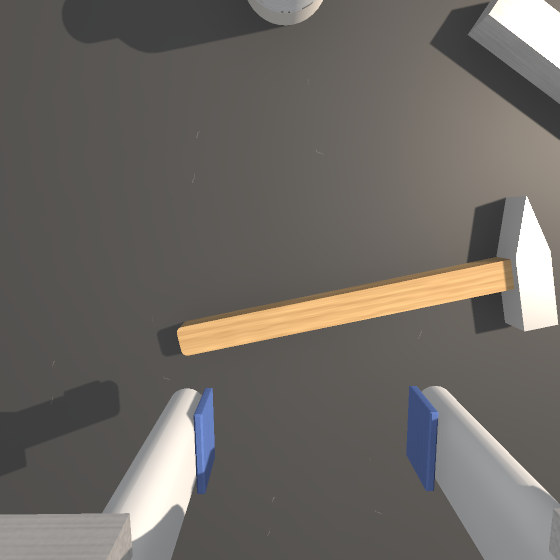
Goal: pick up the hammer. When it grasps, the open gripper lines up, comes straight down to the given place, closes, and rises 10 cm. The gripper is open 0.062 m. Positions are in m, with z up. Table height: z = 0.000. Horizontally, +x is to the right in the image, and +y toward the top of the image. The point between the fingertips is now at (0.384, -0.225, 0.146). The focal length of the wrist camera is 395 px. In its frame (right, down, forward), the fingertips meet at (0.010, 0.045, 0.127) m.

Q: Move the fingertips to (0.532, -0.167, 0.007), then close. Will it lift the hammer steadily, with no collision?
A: Yes.
